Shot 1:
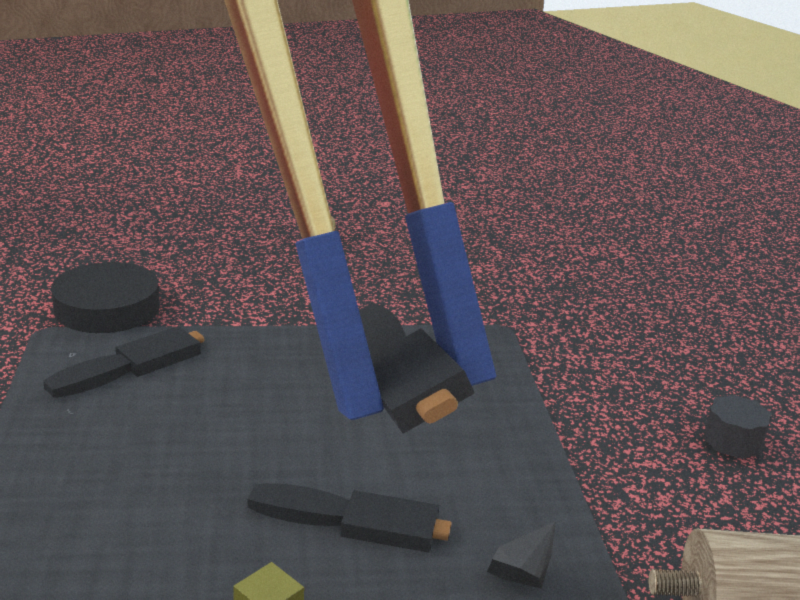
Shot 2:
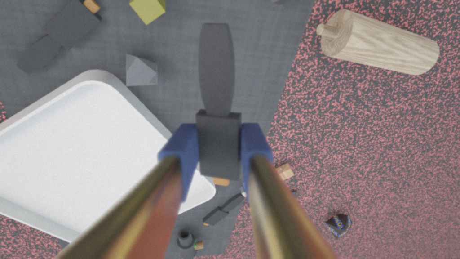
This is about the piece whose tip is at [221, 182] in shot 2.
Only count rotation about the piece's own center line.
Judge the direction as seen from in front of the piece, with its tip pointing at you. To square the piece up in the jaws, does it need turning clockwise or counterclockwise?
clockwise
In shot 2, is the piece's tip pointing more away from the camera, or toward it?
away
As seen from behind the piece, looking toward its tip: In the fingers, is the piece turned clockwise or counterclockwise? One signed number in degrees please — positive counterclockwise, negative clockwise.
-14
